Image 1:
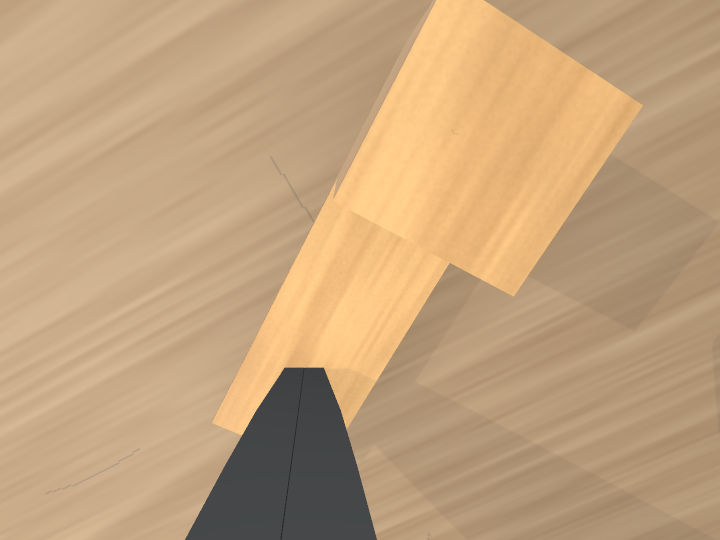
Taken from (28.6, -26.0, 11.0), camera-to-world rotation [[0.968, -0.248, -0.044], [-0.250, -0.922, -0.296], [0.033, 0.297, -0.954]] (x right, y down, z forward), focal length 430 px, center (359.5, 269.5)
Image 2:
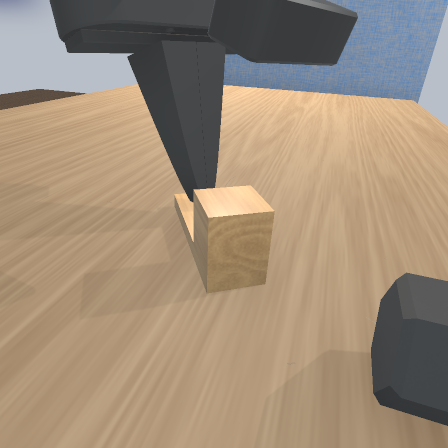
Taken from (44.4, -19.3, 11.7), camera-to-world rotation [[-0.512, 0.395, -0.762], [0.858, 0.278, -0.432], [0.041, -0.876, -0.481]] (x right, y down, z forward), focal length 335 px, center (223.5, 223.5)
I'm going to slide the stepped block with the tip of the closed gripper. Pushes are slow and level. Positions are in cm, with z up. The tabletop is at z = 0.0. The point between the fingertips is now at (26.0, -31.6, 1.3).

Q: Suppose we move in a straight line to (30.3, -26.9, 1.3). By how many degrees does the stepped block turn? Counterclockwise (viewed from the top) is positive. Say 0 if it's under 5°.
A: 0

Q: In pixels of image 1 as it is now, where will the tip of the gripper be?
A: (431, 156)

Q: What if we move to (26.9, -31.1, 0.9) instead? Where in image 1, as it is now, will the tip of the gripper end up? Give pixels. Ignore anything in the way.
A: (332, 352)

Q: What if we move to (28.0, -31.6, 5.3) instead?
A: (398, 489)

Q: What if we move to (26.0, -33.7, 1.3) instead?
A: (328, 450)

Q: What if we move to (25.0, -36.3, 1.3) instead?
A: (316, 529)

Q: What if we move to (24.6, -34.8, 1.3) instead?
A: (288, 493)
